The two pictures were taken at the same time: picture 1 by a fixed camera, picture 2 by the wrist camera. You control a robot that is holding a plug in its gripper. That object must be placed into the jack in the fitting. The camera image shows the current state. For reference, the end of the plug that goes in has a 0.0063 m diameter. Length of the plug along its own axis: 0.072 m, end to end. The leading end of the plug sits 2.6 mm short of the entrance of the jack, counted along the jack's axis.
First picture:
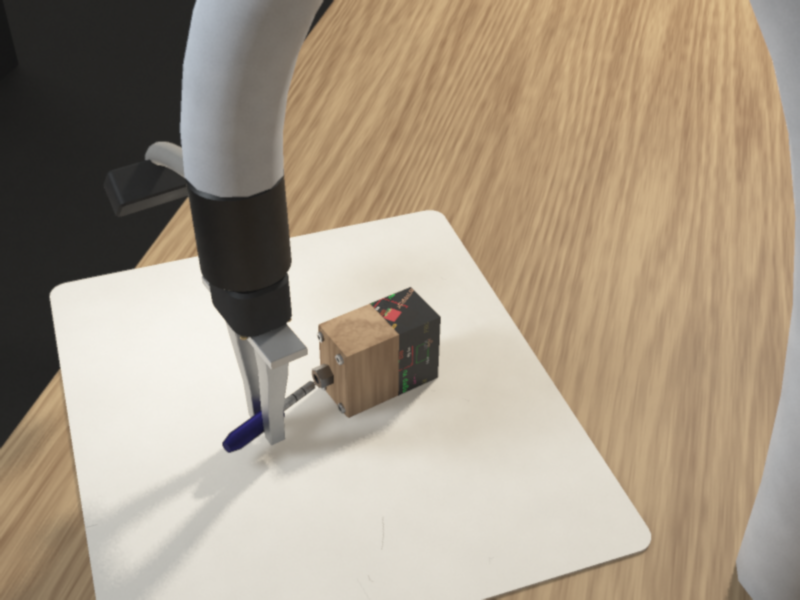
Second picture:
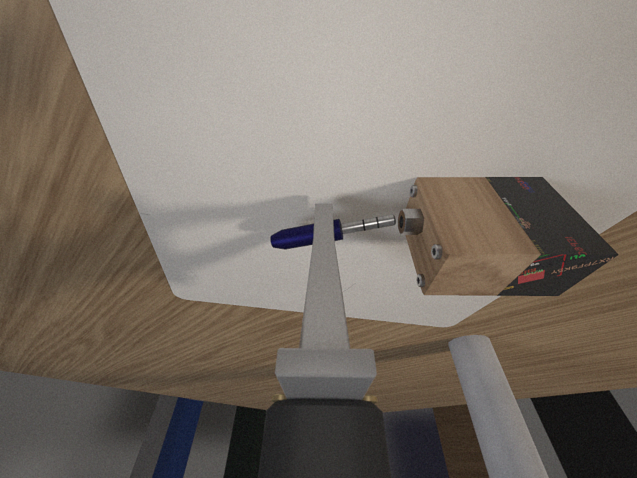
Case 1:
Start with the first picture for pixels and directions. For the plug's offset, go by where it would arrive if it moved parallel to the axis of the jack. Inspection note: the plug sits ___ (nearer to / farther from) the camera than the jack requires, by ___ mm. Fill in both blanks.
Farther from, 1.5 mm
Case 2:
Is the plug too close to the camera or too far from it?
Too far
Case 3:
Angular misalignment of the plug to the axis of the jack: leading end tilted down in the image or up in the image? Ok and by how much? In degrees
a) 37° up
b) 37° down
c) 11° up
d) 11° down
c
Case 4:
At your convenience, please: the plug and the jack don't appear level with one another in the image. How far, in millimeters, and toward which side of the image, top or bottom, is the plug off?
Toward the bottom, 2.3 mm
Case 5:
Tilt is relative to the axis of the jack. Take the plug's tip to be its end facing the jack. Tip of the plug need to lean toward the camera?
Yes
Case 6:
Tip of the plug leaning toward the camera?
No
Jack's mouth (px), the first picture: (316, 378)
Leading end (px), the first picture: (313, 384)
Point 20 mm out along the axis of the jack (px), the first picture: (288, 390)
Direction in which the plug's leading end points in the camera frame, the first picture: [0.67, -0.47, 0.57]
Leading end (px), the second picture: (395, 219)
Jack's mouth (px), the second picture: (401, 221)
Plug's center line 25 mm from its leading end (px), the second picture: (349, 227)
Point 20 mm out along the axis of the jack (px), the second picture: (363, 221)
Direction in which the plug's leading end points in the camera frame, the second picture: [0.96, -0.17, -0.21]
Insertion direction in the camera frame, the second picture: [1.00, 0.00, -0.01]
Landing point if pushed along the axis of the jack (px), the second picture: (400, 219)
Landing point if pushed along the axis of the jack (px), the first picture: (316, 382)
